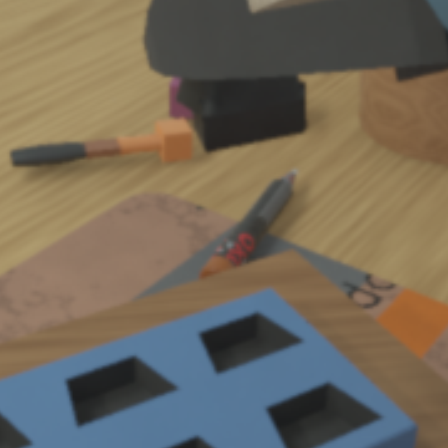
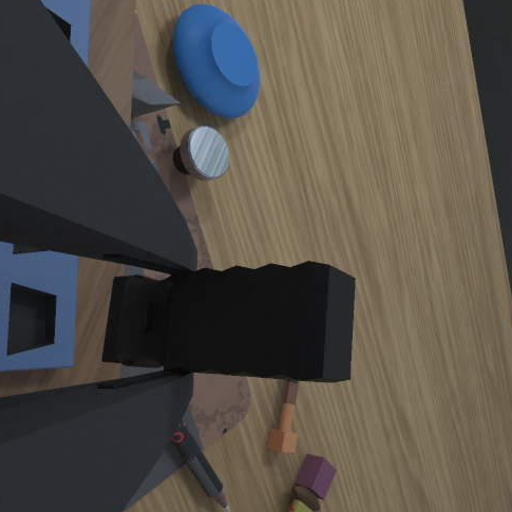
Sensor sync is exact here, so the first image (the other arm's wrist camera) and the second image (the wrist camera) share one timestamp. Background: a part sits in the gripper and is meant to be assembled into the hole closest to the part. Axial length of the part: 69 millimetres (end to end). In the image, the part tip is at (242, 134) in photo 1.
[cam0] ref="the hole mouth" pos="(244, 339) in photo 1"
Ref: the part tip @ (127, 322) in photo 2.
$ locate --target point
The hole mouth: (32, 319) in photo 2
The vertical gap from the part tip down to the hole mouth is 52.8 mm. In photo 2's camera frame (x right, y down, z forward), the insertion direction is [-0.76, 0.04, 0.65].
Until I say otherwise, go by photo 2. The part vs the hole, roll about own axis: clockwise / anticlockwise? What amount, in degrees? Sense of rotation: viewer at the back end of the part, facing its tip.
Clockwise, 7.0°

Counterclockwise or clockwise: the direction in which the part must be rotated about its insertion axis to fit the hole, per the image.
counterclockwise

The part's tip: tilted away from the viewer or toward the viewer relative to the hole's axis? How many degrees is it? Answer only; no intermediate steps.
Toward, 10.1°

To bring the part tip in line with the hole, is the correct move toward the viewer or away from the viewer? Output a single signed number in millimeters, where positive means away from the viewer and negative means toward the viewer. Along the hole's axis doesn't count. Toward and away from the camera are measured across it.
-5.8

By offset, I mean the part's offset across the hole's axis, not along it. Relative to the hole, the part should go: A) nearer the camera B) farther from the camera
A
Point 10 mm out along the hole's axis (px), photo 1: (246, 306)
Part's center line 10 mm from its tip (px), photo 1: (239, 89)
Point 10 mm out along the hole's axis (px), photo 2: (44, 319)
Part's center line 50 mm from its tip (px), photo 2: (269, 323)
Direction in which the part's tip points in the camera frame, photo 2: [-0.86, 0.03, 0.50]
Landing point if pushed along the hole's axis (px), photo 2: (49, 320)
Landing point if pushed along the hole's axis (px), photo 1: (234, 325)
